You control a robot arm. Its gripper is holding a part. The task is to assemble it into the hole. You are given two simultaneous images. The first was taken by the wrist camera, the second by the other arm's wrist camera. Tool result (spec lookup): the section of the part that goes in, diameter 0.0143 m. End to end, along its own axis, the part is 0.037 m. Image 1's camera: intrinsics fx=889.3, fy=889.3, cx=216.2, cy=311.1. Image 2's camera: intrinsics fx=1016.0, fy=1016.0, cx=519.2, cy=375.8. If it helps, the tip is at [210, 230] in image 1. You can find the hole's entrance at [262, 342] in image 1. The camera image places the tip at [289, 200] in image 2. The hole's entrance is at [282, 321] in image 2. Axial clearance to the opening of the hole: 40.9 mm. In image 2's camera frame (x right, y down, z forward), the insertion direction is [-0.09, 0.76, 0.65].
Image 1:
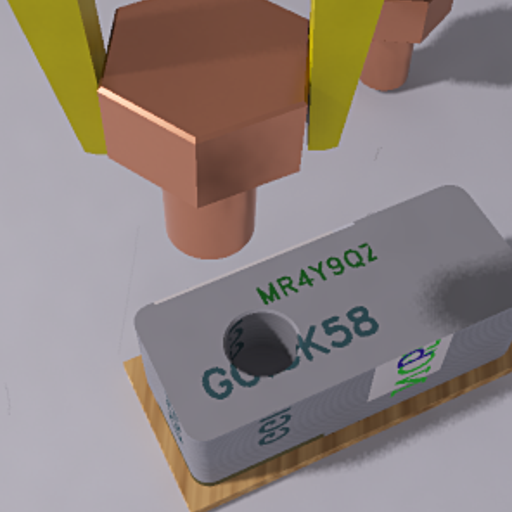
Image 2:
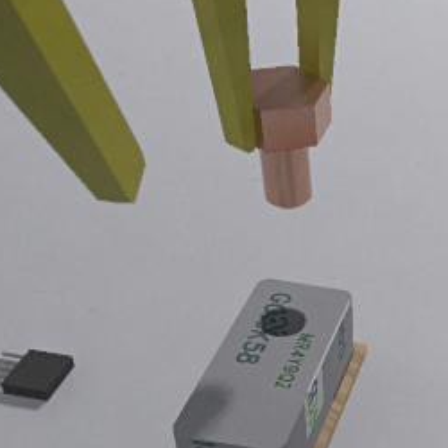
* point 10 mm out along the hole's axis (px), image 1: [262, 317]
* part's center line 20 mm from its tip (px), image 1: [209, 146]
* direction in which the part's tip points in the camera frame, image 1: [0.00, 0.52, 0.86]
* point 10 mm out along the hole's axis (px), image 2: [280, 296]
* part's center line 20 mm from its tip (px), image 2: [283, 142]
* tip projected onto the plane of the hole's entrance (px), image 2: [296, 306]
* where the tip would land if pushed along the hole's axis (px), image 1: [218, 351]
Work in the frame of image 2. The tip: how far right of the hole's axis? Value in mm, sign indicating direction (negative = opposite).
4.9
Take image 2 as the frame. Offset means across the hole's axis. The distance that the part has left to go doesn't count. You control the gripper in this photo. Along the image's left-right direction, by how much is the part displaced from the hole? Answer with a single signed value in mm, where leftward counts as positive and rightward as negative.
-4.9 mm
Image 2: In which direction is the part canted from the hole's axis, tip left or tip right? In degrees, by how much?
1 deg right
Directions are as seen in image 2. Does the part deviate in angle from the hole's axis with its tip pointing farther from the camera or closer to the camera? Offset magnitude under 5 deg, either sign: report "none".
none
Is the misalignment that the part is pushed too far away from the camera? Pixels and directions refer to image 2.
Yes
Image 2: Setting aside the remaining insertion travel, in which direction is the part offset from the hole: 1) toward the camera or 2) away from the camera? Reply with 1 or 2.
2
